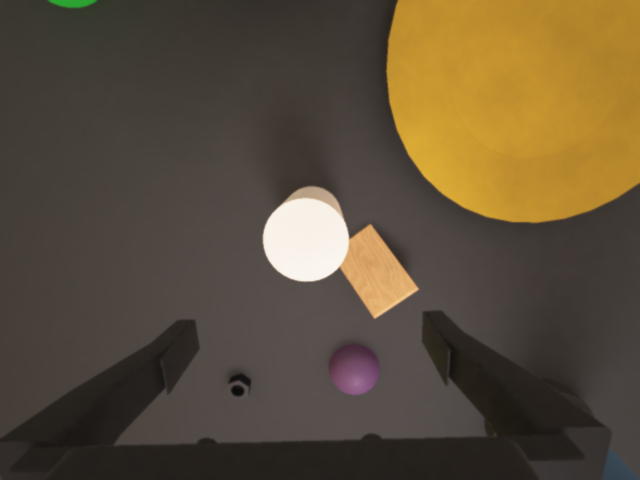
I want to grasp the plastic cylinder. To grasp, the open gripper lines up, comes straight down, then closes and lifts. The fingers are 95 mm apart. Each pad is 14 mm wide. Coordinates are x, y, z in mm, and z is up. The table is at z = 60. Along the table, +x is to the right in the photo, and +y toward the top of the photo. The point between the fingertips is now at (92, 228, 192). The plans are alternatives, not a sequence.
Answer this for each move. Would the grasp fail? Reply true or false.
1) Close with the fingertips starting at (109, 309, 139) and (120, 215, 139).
true
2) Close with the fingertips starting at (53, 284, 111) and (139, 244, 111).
false
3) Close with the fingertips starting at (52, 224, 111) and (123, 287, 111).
false
